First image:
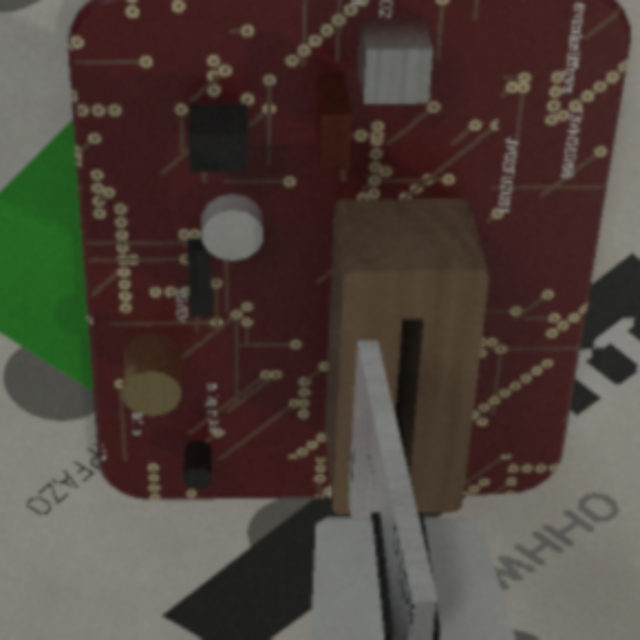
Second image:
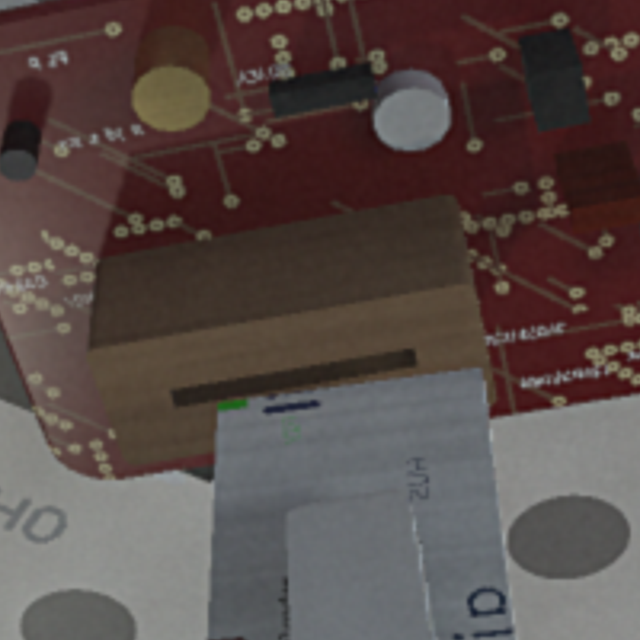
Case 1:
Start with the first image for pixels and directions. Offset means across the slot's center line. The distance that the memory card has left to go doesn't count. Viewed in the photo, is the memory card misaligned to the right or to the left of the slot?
Left
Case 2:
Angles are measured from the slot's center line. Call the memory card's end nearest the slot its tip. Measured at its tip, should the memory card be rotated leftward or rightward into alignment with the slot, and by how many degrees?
Rightward, 3.0°
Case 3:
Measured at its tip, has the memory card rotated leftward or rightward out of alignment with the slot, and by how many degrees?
Leftward, 3.0°
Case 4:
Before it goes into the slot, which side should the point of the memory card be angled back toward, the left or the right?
It should be angled back toward the right.
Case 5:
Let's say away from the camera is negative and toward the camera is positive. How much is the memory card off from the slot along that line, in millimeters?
+7.2 mm
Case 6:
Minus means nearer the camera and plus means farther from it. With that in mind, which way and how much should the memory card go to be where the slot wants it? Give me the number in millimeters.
+7.2 mm
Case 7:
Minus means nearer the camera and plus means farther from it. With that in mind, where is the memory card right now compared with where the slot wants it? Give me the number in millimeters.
-7.2 mm
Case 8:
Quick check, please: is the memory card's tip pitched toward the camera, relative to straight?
Yes
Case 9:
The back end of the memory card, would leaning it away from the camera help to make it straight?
No
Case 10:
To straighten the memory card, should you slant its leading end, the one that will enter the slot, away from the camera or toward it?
away
